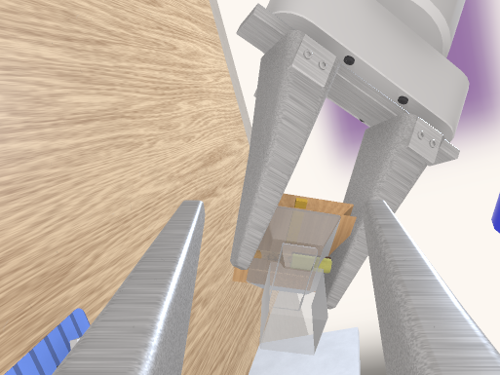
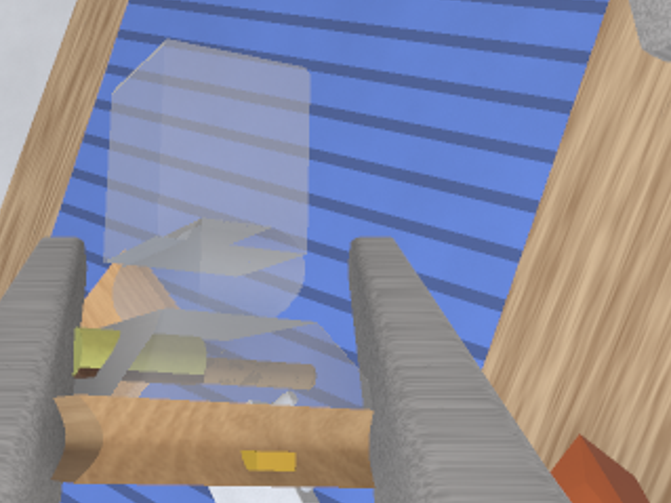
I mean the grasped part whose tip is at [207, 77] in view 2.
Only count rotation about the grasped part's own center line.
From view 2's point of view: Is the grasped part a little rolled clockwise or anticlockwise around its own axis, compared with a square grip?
Clockwise
